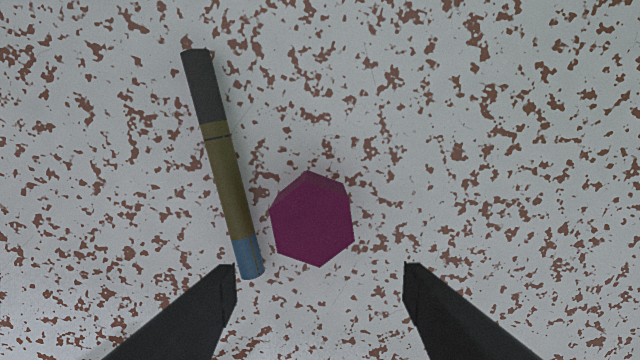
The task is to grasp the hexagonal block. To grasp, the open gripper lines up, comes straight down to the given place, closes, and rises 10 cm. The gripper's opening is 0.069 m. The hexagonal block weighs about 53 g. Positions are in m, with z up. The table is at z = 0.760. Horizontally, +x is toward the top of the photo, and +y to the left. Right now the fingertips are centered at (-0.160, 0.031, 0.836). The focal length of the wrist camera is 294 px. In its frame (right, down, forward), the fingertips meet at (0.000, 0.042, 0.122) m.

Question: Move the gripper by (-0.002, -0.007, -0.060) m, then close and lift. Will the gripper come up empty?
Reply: No

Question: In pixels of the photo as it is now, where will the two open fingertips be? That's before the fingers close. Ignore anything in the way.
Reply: (274, 233) and (386, 232)
